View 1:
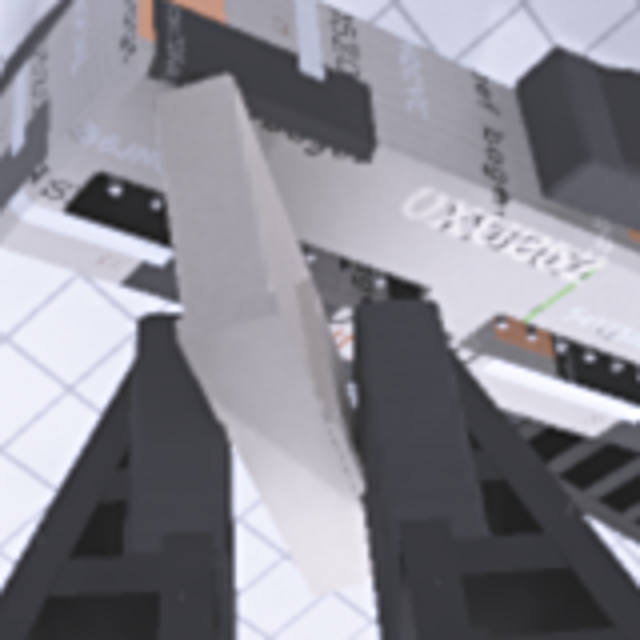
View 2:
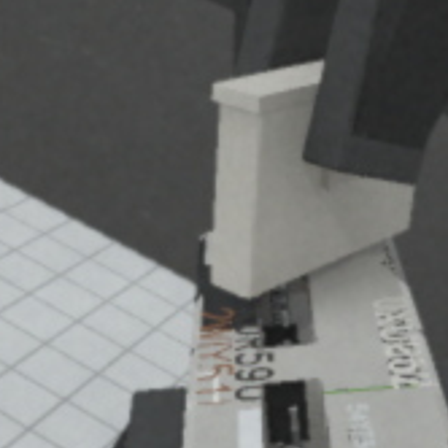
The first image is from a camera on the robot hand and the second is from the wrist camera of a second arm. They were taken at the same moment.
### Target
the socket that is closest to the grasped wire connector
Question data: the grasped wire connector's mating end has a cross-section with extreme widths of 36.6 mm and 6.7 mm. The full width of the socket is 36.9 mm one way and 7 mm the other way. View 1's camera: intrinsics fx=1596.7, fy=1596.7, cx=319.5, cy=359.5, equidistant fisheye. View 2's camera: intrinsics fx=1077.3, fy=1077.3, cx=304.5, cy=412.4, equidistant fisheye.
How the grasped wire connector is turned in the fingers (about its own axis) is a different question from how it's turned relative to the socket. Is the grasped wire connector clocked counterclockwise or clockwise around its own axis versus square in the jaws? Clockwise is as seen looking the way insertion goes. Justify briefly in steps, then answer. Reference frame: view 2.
Across its leading end, its midline runs from x=298, y=246 to x=336, y=261
Square in the fingers, that would run from x=302, y=245 to x=332, y=262
So it's rolled about 14° counterclockwise
Answer: Counterclockwise
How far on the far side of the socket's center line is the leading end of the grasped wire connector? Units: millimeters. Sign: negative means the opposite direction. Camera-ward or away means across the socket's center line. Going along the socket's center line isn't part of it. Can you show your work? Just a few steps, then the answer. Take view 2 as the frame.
View 2: leading end at x=317, y=253, socket at x=282, y=282
View 1: leading end at x=251, y=228, socket at x=255, y=251
Let g be the gap along the axis, d the offset away from view 2's camera, and s the offset to the right in view 2
s ≈ 5.1 mm
In view 2 it looks 3.6 mm out along the axis: 0.91 g + 0.42 d - 0.01 s = 3.6
In view 1 it looks -0.2 mm across the axis (right is positive): -0.8 d + 0.6 s = -0.2
Solving: g = 2.1 mm, d = 4.1 mm
Answer: 4.1
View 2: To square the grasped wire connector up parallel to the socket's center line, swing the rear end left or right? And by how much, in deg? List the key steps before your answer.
Leading end at x=317, y=253
10 mm back along its center line: x=323, y=186
If it were straight, that would be at x=312, y=186
The difference has a component of 10.9 px right
At about 7.45 px/mm, that's 10.9 / 7.45 = 1.5 mm
Its rear end leans asin(1.5 / 10) = 9° that way, so its leading end points left
Answer: 9° left
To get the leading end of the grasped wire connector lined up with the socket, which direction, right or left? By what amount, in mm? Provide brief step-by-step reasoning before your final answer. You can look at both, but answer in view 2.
Leading end at x=317, y=253, socket at x=282, y=282
Gap along the axis ≈ 2.1 mm
Pushed straight in, it lands at x=318, y=268
Its miss has a component of 36.8 px right
Scale that way ≈ 7.29 px/mm
Offset = 36.8 / 7.29 = 5.0 mm
Answer: 5.0 mm left
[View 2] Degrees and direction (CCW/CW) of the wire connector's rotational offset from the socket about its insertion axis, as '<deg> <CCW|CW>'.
42 CW
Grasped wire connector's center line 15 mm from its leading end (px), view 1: x=276, y=360
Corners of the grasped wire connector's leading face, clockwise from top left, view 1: x=150, y=95, x=230, y=70, x=335, y=340, x=269, y=359
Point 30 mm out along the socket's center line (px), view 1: x=274, y=547
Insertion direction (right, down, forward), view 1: [-0.07, -0.85, 0.53]
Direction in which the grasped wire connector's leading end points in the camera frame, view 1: [-0.16, -0.77, 0.62]
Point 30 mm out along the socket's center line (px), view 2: x=264, y=67
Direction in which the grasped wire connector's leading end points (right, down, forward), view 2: [-0.08, 0.85, 0.52]
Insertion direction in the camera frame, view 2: [0.07, 0.85, 0.53]
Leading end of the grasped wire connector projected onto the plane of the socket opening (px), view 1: x=250, y=209
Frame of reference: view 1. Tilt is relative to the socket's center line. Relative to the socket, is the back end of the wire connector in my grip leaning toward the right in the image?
Yes
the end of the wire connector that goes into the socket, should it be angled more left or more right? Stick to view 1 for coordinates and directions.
right
